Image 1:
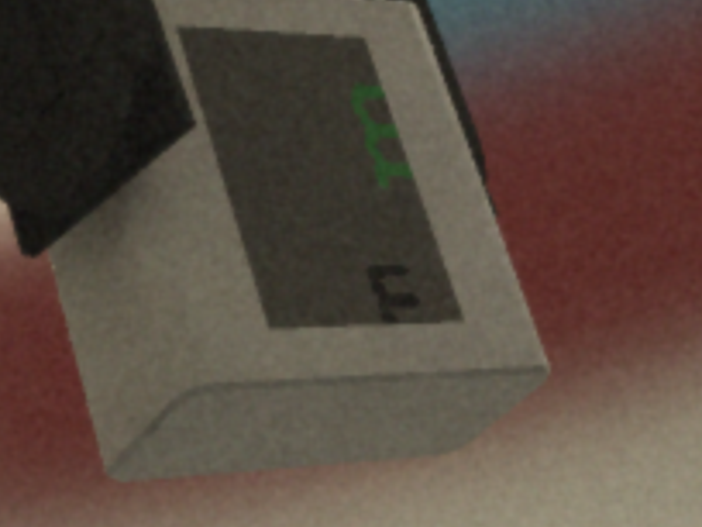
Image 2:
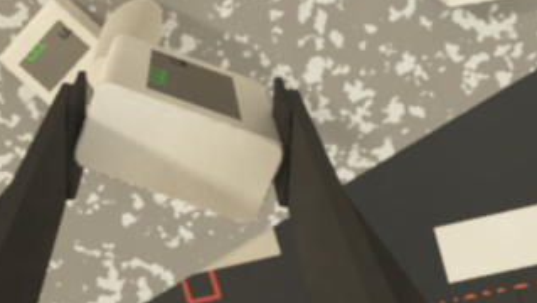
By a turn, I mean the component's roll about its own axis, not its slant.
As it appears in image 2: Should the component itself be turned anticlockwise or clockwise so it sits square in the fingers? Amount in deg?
Anticlockwise, 19°
